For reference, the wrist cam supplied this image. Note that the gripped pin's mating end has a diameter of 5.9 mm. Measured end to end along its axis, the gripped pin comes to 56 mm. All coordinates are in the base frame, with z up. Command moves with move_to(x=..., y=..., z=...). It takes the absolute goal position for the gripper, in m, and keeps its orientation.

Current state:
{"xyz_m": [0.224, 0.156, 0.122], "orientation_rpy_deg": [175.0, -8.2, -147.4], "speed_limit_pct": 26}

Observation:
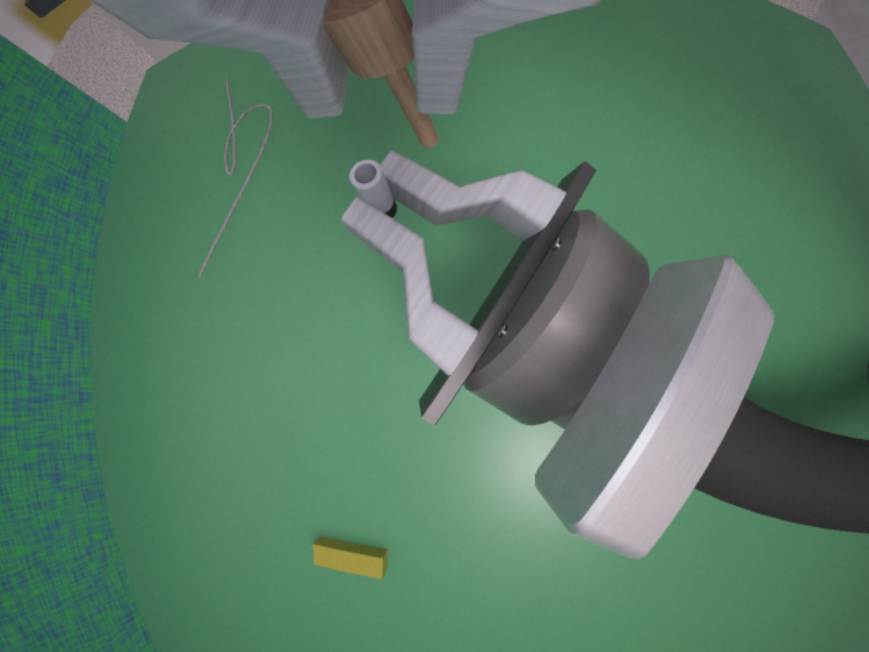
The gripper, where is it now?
[0.224, 0.156, 0.122]
